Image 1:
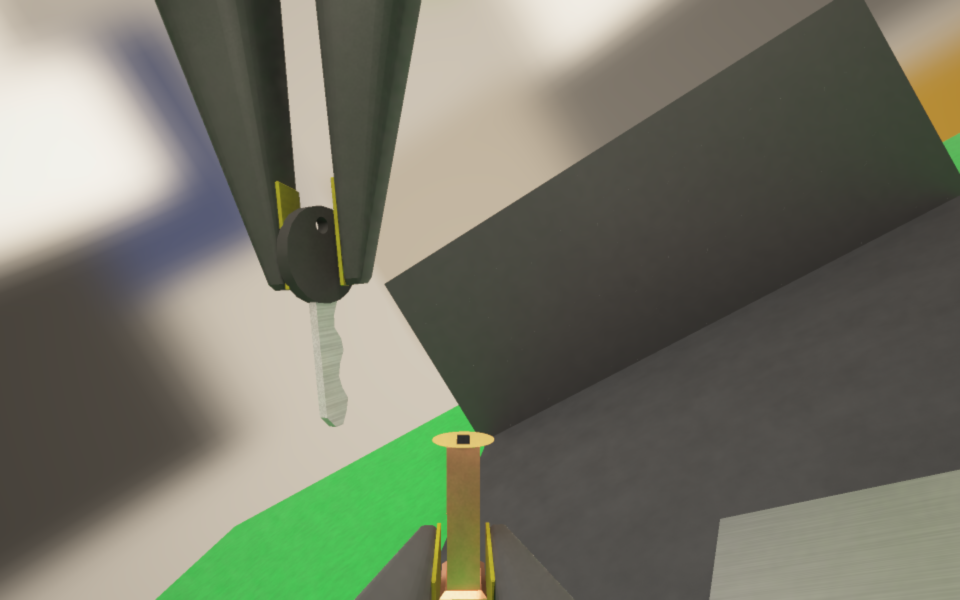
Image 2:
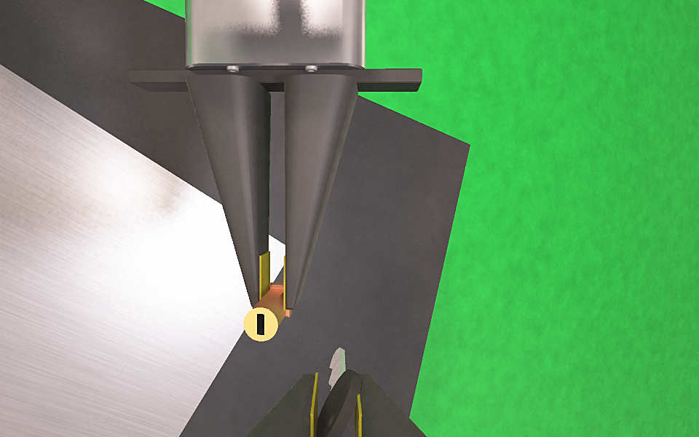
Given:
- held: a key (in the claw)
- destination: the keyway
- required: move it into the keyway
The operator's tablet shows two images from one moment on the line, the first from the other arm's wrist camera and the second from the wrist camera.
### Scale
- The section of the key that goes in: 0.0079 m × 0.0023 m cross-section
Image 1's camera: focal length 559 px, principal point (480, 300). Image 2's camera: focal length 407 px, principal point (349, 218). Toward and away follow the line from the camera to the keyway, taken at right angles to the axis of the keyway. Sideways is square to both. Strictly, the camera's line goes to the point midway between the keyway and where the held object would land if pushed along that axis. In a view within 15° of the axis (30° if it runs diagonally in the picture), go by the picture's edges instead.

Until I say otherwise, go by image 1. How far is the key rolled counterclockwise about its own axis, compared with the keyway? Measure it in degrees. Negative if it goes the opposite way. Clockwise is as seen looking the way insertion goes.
-29
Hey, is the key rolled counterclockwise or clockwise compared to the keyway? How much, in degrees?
Clockwise, 29 degrees
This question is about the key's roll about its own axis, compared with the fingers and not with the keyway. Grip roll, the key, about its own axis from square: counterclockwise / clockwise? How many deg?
Clockwise, 29 degrees
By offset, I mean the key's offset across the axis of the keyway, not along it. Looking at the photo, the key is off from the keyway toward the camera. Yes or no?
No
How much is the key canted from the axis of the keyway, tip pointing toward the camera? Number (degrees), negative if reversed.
-1
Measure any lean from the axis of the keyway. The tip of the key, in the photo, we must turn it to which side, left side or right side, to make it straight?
left
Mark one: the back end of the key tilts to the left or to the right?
left
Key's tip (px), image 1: (336, 425)
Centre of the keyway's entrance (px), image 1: (463, 439)
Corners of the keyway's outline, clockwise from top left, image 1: (456, 434), (469, 434), (470, 444), (456, 444)
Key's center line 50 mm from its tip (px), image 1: (316, 219)
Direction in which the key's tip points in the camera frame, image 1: [0.08, 1.00, 0.05]
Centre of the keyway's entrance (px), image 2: (260, 324)
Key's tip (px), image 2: (337, 354)
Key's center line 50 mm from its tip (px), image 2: (336, 425)
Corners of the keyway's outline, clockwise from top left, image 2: (256, 313), (264, 314), (264, 334), (257, 334)
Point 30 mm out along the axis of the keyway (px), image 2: (235, 356)
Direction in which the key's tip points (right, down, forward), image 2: [-0.03, -0.06, 1.00]
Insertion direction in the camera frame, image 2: [0.06, -0.09, 0.99]
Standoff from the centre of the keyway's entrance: 0.8 mm
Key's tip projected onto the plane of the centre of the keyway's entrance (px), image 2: (337, 353)
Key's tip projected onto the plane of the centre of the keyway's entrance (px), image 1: (336, 428)
